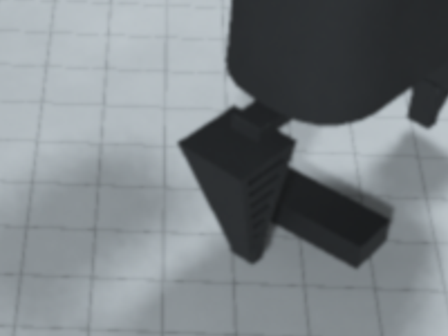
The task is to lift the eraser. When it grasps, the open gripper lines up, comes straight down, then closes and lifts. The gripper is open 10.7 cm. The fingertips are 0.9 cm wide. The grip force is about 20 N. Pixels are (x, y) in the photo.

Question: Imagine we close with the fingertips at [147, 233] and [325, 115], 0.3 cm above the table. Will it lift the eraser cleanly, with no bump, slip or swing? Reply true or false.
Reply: false
